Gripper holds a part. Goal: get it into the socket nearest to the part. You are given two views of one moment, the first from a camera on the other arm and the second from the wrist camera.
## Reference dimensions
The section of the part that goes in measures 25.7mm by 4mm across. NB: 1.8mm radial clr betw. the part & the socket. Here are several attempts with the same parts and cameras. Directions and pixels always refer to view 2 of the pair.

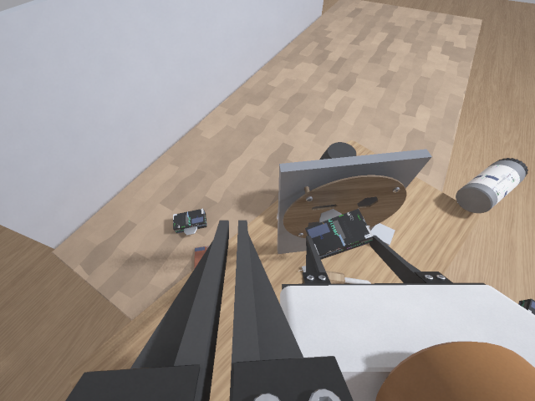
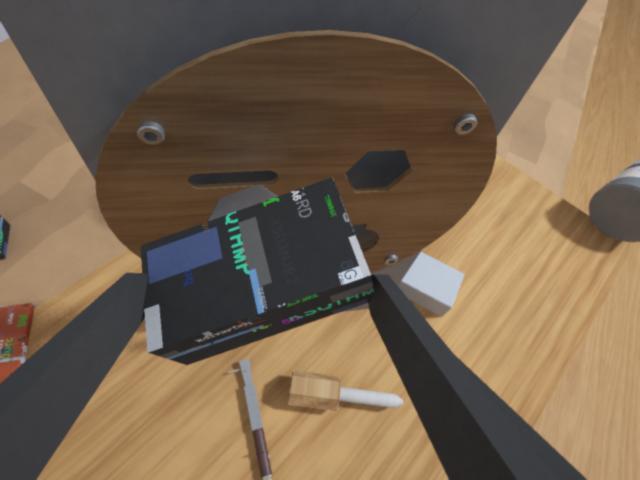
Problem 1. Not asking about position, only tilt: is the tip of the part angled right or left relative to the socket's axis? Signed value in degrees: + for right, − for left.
-7

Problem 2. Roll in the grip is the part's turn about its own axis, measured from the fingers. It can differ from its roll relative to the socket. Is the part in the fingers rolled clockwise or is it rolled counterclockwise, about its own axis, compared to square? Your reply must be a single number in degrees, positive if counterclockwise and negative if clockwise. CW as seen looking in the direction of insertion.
17

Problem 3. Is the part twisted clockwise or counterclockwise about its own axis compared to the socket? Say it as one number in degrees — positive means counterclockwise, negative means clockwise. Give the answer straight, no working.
17

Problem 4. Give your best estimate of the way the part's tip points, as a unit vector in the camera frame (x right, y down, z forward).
[-0.28, -0.83, 0.48]

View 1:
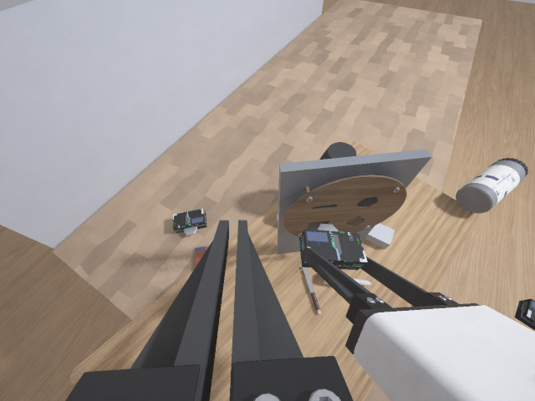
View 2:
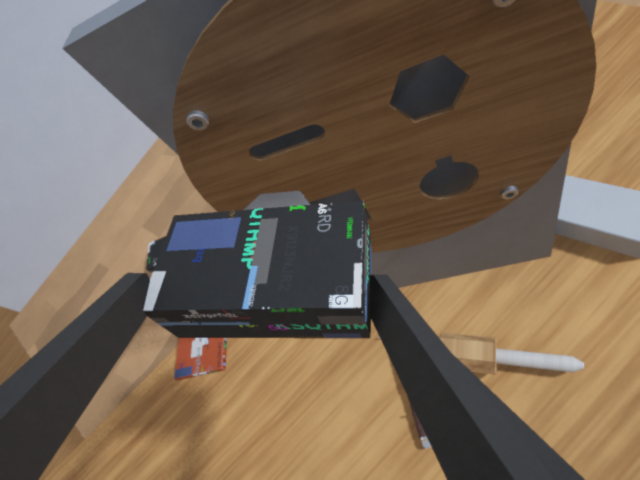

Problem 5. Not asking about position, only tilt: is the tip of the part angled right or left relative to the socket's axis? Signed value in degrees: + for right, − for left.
7

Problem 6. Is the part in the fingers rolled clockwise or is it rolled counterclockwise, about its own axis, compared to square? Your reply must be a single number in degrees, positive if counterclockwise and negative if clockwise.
19

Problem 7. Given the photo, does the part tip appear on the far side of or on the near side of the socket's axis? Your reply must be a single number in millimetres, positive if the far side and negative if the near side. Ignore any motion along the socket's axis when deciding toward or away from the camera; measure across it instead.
2.6

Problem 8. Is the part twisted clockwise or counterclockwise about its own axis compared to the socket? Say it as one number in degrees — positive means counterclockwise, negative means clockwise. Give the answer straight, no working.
-11

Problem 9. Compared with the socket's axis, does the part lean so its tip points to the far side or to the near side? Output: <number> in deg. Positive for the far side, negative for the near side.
2

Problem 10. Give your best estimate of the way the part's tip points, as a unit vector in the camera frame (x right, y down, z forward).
[0.08, -0.83, 0.55]
